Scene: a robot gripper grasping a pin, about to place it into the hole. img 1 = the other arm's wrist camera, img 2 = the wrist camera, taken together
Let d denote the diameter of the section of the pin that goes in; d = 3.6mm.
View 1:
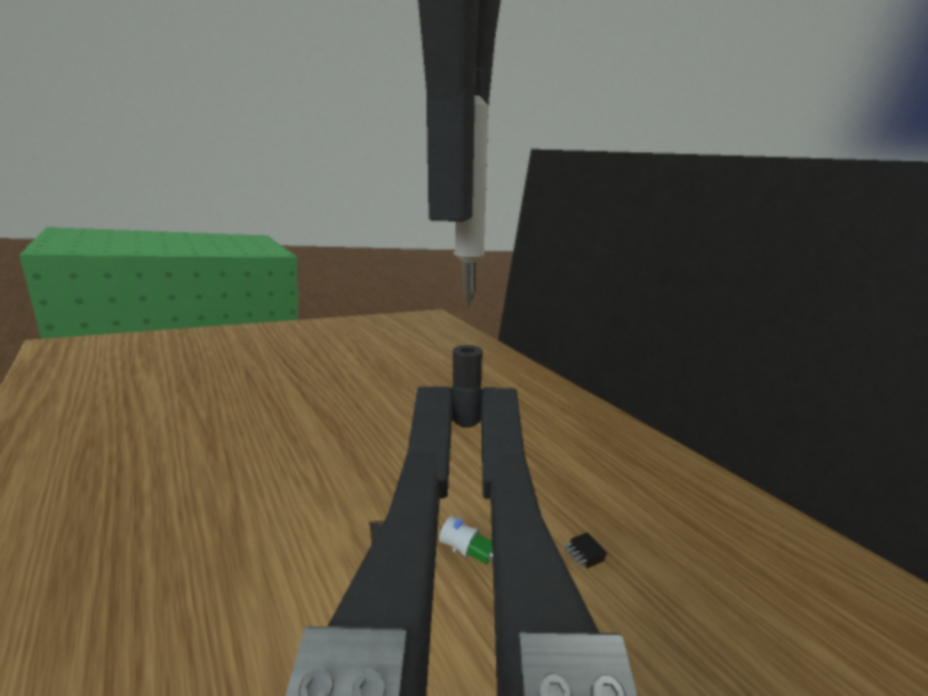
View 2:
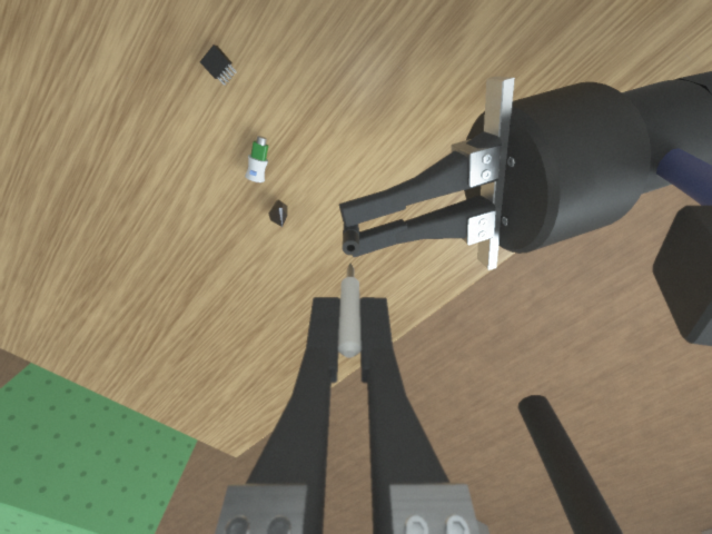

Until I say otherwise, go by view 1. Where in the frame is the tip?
(468, 308)
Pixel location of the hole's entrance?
(467, 350)
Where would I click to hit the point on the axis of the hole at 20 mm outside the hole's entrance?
(468, 281)
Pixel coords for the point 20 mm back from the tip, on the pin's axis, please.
(469, 234)
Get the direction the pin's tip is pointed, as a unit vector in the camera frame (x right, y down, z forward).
[-0.01, 0.93, 0.37]
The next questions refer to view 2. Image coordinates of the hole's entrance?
(350, 248)
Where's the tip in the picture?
(350, 263)
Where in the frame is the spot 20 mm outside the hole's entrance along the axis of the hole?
(350, 273)
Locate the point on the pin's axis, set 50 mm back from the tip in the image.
(349, 352)
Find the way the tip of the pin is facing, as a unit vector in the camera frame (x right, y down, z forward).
[-0.01, -0.60, 0.80]
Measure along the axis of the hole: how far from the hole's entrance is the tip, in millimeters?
12.5 mm
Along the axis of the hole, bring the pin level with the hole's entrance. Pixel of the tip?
(350, 248)
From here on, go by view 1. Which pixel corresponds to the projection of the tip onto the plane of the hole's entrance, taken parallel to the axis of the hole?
(467, 350)
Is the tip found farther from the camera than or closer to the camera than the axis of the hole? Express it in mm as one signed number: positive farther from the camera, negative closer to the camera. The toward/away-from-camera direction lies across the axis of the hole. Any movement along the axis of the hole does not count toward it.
0.1
